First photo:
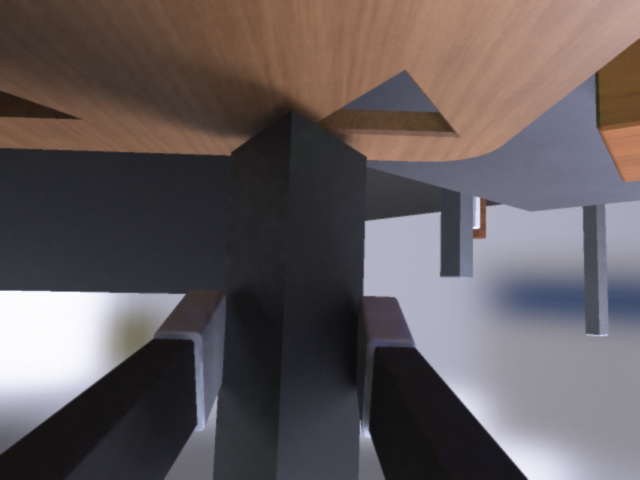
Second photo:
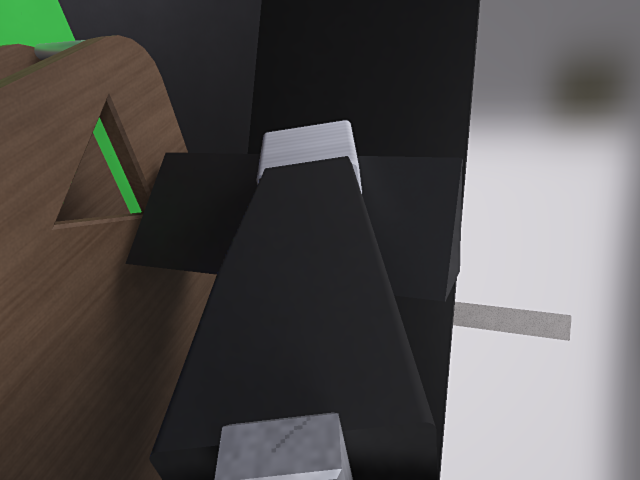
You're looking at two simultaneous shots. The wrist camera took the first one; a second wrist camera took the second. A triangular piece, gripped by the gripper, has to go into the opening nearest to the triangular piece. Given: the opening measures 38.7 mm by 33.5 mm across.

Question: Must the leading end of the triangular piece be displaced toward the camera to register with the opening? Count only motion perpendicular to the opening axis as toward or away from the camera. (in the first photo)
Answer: Yes
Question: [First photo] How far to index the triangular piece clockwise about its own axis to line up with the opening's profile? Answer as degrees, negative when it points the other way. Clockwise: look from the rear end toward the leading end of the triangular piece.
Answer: 0
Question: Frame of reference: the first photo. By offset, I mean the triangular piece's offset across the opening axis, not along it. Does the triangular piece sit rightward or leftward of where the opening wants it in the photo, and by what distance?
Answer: Leftward, 21.9 mm
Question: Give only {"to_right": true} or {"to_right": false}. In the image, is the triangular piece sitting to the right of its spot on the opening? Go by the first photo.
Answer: {"to_right": false}
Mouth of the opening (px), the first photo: [386, 117]
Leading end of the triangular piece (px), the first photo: [297, 142]
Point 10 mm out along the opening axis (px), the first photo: [386, 159]
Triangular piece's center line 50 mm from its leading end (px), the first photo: [289, 339]
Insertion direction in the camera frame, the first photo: [0.04, -0.99, 0.10]
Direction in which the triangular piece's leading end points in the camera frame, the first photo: [0.04, -0.99, 0.10]
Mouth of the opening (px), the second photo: [112, 179]
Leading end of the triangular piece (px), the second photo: [166, 220]
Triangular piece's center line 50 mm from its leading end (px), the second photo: [308, 231]
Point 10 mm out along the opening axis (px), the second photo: [140, 181]
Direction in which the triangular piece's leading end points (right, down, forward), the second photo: [-0.93, -0.08, 0.35]
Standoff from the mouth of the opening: 3.2 mm
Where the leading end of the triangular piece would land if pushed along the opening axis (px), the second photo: [158, 220]
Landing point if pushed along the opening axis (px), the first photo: [297, 129]
